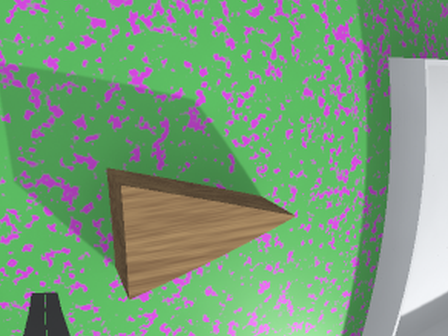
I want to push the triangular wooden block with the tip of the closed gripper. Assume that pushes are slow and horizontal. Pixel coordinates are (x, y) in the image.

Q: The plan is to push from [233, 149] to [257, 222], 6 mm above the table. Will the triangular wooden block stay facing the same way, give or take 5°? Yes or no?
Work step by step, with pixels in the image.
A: In the image, it goes mostly down.
The center of mass is at [176, 222]. Projected to the push's height, it's at [169, 215].
The push's line passes right of the center of mass.
Pushing down, right of the center of mass, turns it clockwise.
Answer: No
